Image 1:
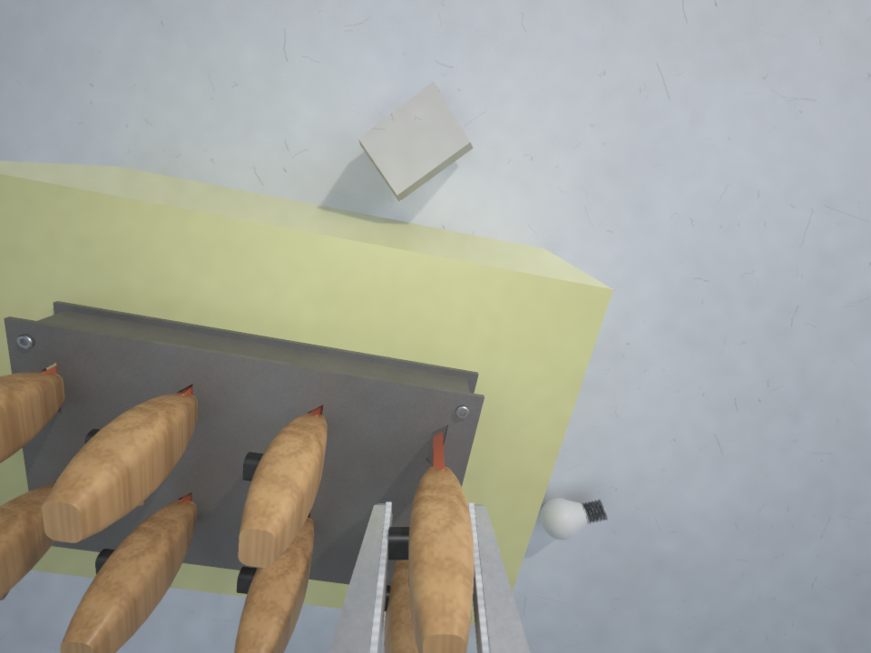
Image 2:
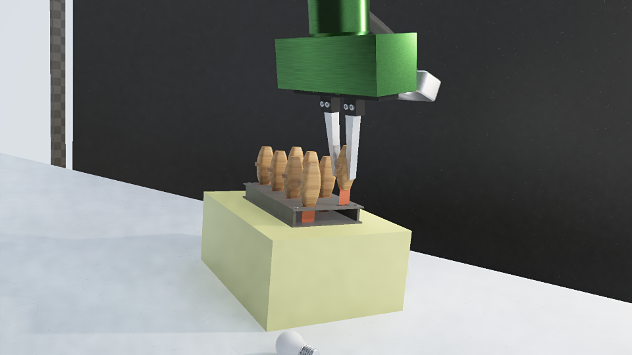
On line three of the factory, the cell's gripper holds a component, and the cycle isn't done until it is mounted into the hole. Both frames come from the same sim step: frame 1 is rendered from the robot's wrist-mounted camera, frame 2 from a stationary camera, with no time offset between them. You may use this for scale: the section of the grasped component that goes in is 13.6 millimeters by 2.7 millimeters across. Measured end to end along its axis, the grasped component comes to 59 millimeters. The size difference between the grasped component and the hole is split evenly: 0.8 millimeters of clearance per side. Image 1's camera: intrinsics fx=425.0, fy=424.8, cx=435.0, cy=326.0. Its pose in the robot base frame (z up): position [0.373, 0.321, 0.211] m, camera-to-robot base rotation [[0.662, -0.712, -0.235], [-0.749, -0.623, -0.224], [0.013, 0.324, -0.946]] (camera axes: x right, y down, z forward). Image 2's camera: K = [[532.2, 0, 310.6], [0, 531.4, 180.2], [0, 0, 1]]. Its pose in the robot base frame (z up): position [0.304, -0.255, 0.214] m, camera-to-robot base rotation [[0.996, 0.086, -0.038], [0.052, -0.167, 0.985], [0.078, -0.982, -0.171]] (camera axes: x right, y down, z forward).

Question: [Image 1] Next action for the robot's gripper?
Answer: Roll the component 9° clockwise, as seen from its tail end. Then slide it straight in.
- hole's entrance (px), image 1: (435, 447)
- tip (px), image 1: (437, 447)
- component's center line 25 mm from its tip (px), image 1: (439, 507)
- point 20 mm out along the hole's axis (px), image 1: (437, 493)
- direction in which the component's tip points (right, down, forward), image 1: [-0.01, -0.32, 0.95]
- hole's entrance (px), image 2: (342, 205)
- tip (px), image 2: (342, 204)
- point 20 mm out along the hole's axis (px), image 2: (344, 185)
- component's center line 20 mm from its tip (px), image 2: (344, 184)
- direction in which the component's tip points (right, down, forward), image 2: [-0.08, 0.98, 0.17]
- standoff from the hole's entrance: 0.7 mm
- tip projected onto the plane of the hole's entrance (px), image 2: (342, 205)
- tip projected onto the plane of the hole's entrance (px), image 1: (437, 445)
